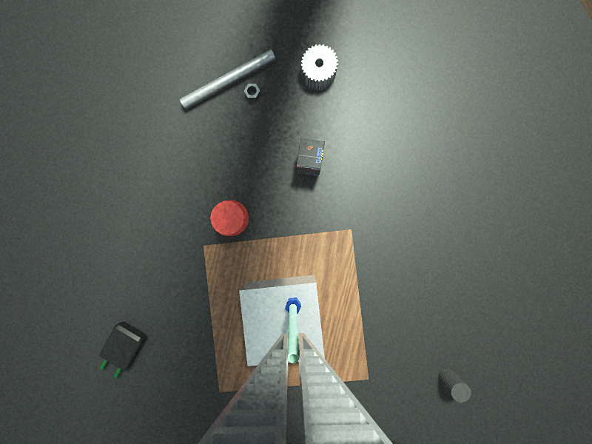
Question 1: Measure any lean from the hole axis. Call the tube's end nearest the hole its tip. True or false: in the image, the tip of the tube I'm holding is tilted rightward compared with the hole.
False

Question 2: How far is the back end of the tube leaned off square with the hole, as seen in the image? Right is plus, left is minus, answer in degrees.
3°

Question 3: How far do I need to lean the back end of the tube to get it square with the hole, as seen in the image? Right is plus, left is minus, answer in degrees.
-3°

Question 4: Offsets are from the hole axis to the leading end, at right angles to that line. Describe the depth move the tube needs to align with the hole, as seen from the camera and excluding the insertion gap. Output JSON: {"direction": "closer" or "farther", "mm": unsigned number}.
{"direction": "farther", "mm": 3.2}

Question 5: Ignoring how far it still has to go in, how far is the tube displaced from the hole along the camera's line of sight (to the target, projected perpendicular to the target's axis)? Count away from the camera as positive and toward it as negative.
-3.2 mm
